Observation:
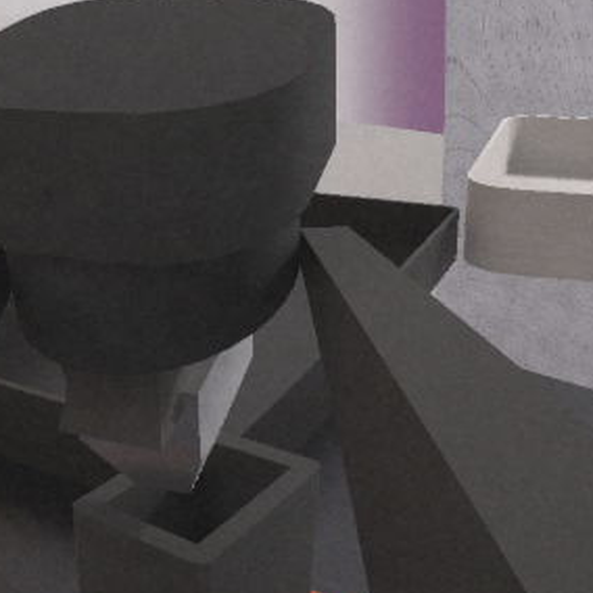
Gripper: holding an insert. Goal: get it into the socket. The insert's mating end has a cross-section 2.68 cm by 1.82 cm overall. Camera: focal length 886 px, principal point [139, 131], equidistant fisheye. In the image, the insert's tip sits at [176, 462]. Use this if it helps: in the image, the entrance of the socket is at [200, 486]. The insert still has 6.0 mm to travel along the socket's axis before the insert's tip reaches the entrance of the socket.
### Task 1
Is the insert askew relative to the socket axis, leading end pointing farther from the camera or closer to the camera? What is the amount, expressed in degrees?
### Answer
farther, 11 deg
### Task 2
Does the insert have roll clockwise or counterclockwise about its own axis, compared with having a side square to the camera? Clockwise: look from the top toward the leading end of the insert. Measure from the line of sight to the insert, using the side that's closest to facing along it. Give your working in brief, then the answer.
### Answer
Across its leading end, its midline runs from [150, 457] to [202, 467]
Square to the camera, that would run from [148, 464] to [203, 460]
So it's rolled about 22° clockwise
=> clockwise
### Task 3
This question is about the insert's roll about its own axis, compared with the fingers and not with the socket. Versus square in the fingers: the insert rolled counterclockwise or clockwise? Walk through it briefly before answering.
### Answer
Across its leading end, its midline runs from [150, 457] to [202, 467]
Square in the fingers, that would run from [148, 462] to [203, 461]
So it's rolled about 17° clockwise
=> clockwise
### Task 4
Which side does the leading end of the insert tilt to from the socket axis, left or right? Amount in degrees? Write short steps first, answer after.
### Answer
Leading end at [176, 462]
50 mm back along its center line: [155, 176]
If it were straight, that would be at [170, 155]
The difference has a component of 13.5 px left
At about 7.3 px/mm, that's 13.5 / 7.3 = 1.8 mm
Its top leans asin(1.8 / 50) = 2° that way, so its leading end points right
=> right, 2 deg
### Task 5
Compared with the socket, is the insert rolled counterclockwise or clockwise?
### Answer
counterclockwise
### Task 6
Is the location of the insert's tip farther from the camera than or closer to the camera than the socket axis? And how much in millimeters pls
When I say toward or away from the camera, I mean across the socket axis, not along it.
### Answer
closer, 2.1 mm
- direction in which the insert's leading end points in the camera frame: [0.07, 0.93, 0.35]
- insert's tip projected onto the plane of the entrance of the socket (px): [176, 493]
